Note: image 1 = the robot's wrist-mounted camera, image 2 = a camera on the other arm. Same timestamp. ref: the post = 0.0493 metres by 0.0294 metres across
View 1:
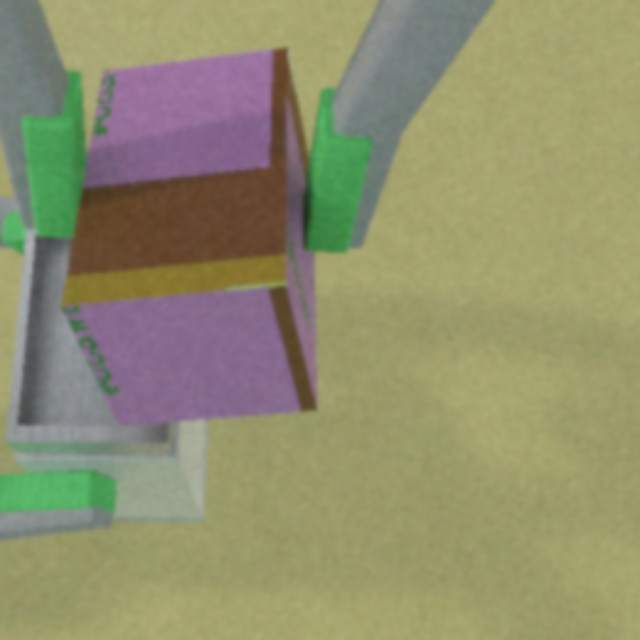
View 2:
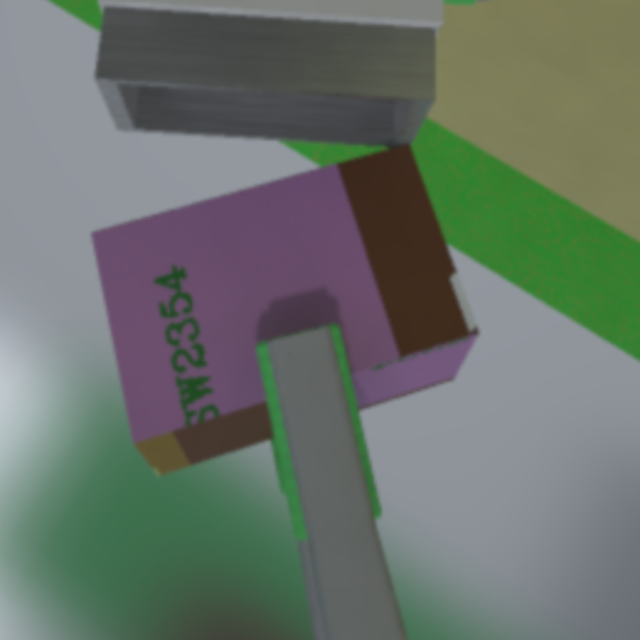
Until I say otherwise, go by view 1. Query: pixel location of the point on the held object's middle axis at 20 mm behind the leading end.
(200, 217)
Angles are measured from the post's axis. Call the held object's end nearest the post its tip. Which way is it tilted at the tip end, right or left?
right
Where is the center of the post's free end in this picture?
(95, 312)
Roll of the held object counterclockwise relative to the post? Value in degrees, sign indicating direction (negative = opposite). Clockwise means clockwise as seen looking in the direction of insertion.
+1
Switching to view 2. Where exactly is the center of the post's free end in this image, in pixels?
(265, 116)
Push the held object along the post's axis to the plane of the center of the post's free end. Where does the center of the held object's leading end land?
(262, 153)
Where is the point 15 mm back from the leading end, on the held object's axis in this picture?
(281, 303)
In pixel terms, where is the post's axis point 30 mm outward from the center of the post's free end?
(250, 315)
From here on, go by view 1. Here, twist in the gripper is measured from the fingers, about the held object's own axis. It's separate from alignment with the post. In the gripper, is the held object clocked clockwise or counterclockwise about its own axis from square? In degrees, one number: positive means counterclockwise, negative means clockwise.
-1
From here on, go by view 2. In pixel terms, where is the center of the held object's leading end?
(257, 220)
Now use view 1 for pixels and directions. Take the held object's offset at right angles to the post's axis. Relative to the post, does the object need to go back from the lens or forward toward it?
Back from the lens, 8.1 mm.
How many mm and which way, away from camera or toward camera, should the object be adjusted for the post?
8.1 mm away from the camera.
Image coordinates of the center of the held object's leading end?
(224, 293)
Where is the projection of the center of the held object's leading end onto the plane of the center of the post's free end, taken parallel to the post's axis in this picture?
(227, 314)
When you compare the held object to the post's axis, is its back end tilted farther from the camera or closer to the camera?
farther
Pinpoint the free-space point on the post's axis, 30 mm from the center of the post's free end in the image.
(68, 253)
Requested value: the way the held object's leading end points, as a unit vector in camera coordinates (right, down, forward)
[0.18, 0.67, 0.72]
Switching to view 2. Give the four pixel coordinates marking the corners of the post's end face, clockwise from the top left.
(94, 78), (435, 100), (409, 148), (117, 130)
